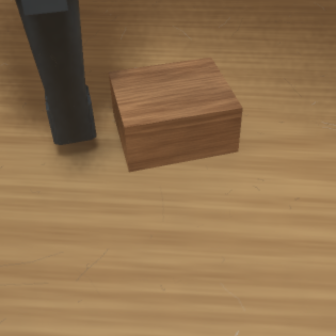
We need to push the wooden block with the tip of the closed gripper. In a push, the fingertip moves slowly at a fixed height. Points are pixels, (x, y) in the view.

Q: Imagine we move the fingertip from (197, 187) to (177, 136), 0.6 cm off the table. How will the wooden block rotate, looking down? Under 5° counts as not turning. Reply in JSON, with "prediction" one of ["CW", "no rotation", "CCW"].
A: {"prediction": "no rotation"}
